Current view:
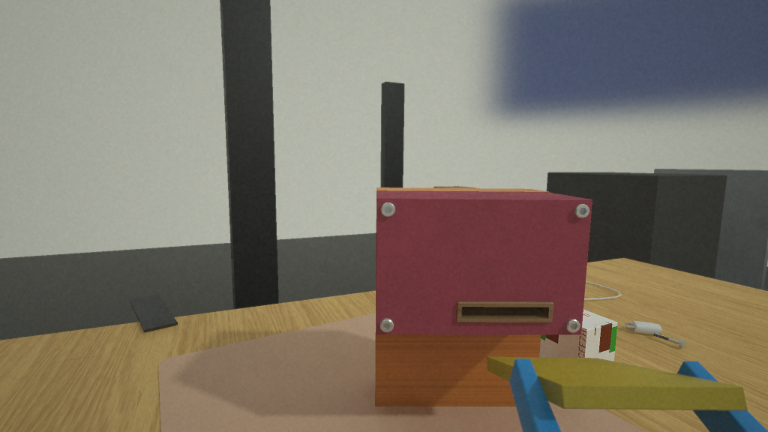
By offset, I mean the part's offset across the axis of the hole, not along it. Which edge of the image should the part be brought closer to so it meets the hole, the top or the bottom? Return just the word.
top

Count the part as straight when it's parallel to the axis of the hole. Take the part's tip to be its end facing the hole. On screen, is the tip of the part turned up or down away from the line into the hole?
down

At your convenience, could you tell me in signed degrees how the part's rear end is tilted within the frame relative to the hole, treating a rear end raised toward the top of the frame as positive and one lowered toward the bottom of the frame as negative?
+21.9°

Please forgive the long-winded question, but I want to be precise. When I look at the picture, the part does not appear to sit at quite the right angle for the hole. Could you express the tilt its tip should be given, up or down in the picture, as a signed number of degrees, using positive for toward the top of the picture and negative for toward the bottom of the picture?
+21.9°
